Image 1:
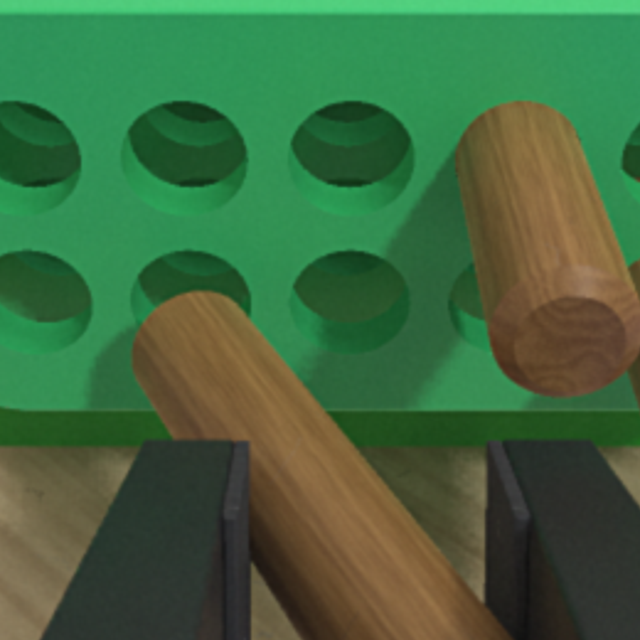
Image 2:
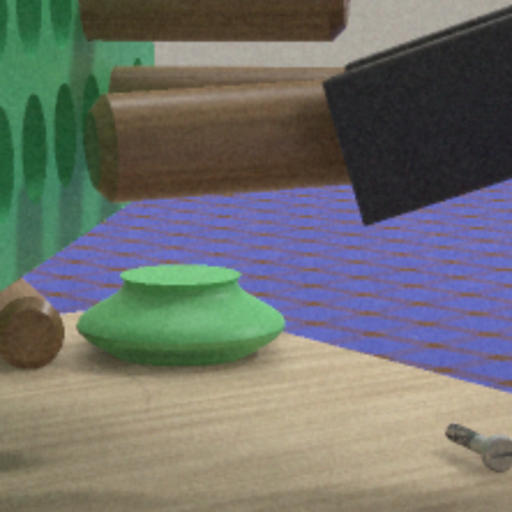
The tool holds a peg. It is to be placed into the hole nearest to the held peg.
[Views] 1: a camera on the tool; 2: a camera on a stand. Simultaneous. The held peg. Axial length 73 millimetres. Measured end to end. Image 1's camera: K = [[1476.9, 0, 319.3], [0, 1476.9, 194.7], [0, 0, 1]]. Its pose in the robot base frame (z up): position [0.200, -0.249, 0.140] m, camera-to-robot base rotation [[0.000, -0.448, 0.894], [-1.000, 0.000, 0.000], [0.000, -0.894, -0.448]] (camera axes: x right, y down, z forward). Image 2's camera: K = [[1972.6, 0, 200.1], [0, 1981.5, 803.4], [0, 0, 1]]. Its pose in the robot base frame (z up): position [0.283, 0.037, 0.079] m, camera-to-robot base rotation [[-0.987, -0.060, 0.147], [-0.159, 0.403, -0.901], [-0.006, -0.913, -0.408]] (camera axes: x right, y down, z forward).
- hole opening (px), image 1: (191, 303)
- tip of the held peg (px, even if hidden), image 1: (185, 339)
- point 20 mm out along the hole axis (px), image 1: (176, 401)
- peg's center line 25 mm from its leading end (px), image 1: (270, 456)
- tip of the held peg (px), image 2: (92, 150)
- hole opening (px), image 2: (34, 149)
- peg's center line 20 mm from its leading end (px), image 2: (236, 139)
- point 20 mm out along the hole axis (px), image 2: (181, 151)
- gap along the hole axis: 7.9 mm
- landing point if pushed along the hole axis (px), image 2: (34, 149)
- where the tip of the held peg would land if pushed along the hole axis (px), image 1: (191, 303)
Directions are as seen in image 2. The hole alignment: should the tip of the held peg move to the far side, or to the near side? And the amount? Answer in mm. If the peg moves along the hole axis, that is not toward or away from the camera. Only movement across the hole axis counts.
0.0 mm
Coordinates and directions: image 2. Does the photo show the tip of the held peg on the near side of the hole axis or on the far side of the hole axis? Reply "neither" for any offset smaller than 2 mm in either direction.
neither
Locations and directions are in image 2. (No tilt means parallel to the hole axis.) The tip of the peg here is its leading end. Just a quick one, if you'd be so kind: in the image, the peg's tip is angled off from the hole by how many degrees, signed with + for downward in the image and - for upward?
+4.3°
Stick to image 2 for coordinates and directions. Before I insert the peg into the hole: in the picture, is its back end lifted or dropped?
Lifted
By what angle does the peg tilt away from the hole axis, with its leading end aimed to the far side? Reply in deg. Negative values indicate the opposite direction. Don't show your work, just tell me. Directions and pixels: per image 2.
-23.8
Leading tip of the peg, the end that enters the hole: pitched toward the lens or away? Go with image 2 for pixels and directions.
Toward the lens
